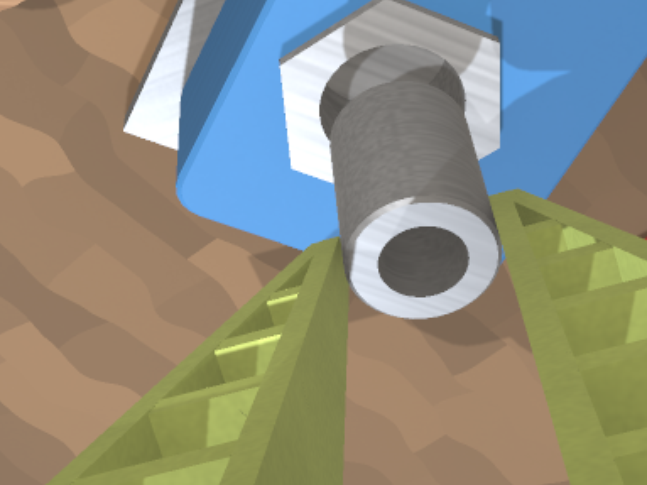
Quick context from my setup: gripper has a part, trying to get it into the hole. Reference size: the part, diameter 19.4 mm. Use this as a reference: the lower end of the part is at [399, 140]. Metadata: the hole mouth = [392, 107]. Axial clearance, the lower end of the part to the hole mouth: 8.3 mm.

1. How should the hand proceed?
It's lined up and straight, so slide it straight in.
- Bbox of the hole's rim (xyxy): [319, 44, 465, 167]
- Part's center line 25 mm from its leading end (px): [421, 254]
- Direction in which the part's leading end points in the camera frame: [-0.02, -0.55, 0.83]
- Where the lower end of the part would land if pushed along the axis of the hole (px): [392, 108]
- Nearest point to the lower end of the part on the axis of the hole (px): [399, 140]
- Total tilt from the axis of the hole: 0°
